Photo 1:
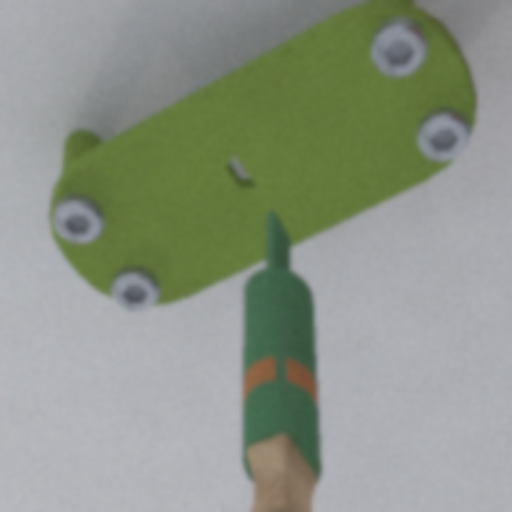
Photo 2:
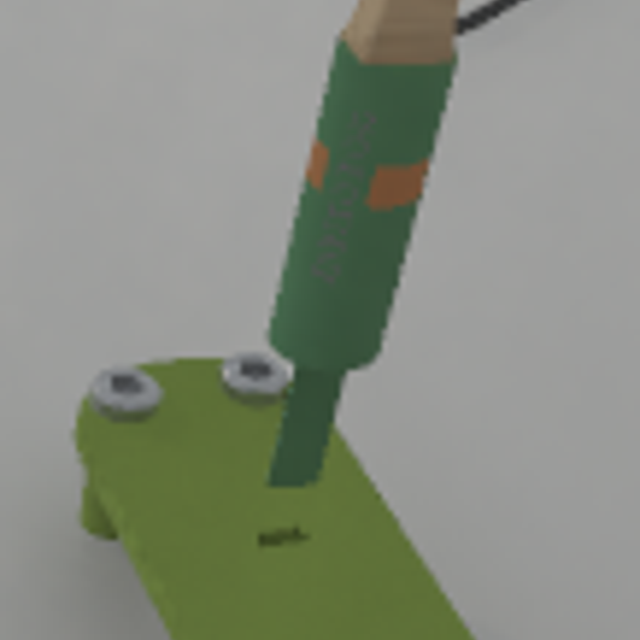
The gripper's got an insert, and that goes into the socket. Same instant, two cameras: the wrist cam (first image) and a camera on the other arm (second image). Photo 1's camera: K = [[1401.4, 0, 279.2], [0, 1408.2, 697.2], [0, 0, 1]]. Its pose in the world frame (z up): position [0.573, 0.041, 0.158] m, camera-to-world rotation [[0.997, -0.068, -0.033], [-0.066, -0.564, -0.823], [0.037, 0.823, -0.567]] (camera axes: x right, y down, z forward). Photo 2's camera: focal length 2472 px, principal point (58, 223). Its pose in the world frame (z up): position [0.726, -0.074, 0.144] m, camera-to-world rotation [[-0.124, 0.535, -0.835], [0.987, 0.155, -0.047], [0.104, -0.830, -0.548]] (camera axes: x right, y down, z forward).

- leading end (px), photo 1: (276, 225)
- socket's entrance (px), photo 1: (239, 175)
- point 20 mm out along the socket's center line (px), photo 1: (243, 286)
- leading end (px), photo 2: (288, 482)
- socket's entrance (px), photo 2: (282, 536)
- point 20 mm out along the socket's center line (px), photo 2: (322, 341)
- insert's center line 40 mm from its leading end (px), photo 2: (399, 40)
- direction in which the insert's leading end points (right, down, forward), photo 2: [-0.15, 0.83, 0.53]
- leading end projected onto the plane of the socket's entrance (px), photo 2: (271, 567)
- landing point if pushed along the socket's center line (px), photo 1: (274, 177)
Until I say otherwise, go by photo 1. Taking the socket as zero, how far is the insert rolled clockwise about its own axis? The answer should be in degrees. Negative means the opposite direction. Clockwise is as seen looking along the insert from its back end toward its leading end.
2
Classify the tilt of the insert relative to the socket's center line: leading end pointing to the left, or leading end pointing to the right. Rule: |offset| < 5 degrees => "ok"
ok
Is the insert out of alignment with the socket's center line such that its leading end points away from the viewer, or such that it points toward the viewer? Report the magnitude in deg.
away, 2 degrees
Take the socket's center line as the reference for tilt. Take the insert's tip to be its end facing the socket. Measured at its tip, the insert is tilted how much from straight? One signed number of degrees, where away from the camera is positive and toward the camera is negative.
+2°
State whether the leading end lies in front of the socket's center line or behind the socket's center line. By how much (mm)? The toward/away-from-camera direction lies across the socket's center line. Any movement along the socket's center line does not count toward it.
behind, 0.6 mm
